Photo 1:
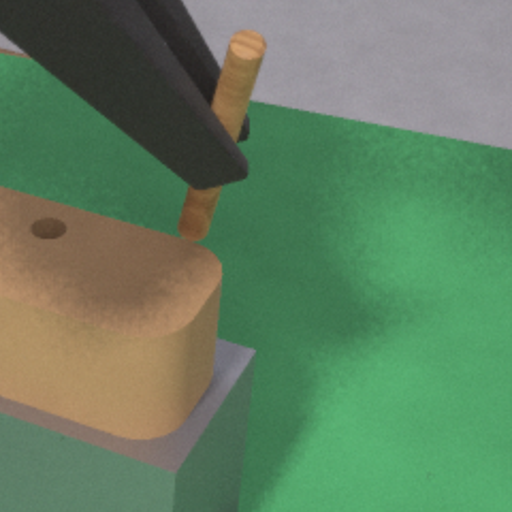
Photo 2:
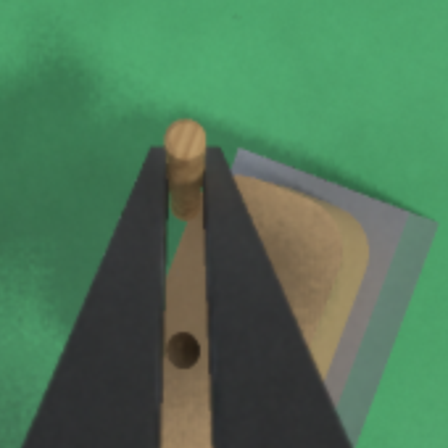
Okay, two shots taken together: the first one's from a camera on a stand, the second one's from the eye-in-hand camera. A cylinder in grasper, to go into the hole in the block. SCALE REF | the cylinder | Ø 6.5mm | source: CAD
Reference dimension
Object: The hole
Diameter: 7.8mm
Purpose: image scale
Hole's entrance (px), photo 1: (48, 228)
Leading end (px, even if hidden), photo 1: (192, 230)
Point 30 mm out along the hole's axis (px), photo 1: (48, 107)
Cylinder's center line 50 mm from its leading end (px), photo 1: (236, 82)
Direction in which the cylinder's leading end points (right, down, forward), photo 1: [-0.02, 0.41, 0.91]
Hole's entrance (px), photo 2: (183, 350)
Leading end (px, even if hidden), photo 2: (185, 206)
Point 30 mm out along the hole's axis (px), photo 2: (124, 362)
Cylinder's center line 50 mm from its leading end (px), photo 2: (185, 154)
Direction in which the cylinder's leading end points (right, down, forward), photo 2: [0.03, 0.27, 0.96]
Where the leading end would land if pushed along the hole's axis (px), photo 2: (189, 207)
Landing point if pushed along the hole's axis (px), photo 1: (191, 238)
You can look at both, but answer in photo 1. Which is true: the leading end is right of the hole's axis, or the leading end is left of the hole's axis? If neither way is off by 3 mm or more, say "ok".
Right
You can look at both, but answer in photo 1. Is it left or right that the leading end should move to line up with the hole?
Left
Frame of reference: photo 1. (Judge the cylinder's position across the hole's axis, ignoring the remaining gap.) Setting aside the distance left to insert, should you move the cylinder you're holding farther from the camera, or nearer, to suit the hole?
Farther
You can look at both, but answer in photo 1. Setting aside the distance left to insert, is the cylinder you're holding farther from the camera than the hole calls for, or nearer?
Nearer
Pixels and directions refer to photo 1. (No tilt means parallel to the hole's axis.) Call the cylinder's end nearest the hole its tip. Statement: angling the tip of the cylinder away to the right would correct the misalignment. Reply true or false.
true
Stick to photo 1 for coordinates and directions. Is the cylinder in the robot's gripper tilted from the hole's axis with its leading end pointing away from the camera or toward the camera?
Away
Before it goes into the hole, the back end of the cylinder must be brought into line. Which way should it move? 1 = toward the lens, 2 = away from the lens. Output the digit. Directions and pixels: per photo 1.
2
